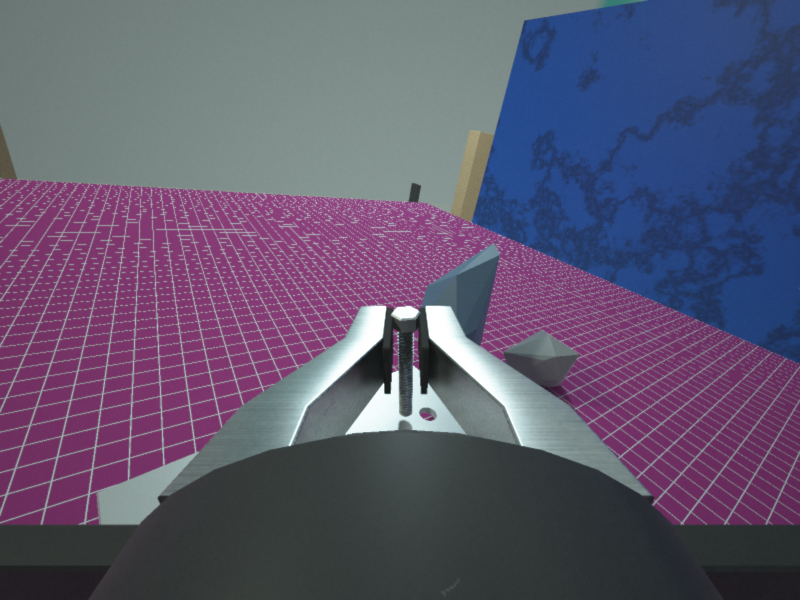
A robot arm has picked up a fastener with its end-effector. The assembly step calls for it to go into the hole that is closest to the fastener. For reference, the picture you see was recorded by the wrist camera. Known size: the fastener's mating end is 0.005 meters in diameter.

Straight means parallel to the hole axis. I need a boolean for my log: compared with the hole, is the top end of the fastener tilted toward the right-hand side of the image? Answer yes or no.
no
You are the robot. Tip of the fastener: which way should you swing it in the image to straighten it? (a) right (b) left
b
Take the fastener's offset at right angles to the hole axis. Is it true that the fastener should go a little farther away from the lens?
Yes
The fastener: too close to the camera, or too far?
Too close
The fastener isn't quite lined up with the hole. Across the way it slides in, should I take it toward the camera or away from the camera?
away
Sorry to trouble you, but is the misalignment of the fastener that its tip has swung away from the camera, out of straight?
Yes
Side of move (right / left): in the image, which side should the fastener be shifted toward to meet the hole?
Right
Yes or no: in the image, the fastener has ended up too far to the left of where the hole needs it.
Yes
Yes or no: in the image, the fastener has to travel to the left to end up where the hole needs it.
No
